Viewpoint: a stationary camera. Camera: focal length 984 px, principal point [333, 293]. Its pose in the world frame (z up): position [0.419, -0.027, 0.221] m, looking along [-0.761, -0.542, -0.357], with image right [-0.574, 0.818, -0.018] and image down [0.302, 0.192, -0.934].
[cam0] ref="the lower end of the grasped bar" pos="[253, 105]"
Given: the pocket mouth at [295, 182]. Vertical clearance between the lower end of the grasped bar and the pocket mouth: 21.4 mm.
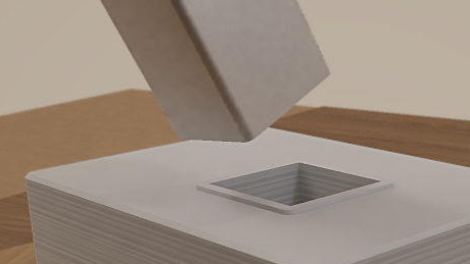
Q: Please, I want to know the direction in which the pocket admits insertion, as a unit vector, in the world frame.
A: [0.00, 0.00, -1.00]

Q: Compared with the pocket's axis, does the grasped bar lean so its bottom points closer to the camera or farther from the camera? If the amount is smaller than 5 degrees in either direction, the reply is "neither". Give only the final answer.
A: Farther

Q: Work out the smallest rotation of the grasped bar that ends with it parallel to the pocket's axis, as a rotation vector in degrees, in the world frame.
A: [-11, -23, 0]

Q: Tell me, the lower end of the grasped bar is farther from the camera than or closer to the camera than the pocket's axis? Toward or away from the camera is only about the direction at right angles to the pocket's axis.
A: Closer

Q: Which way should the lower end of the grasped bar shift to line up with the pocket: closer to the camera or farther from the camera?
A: Farther

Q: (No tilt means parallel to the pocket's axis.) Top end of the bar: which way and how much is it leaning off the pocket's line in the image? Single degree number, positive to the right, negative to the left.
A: -23°

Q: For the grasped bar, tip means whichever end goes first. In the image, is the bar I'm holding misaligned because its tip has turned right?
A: Yes

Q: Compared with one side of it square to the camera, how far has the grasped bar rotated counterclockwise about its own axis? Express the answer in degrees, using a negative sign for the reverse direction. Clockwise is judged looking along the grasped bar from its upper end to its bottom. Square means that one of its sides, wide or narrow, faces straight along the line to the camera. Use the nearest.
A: 33

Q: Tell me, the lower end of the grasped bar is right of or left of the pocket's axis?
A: Left

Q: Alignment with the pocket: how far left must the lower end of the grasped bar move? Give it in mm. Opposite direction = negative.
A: -10

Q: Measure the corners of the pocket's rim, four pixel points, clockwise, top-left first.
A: [208, 183], [298, 162], [381, 181], [290, 206]

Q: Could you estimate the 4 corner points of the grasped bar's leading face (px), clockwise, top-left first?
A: [175, 138], [256, 73], [334, 71], [249, 142]

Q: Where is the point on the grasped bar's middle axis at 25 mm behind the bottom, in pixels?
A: [205, 11]

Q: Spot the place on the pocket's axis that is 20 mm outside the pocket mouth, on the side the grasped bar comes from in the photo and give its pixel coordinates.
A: [292, 104]

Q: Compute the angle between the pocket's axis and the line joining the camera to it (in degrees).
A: 76 degrees

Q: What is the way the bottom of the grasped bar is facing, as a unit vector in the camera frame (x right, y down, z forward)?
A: [0.40, 0.76, 0.52]

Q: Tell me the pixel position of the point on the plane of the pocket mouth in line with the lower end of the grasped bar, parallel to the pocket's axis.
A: [257, 192]
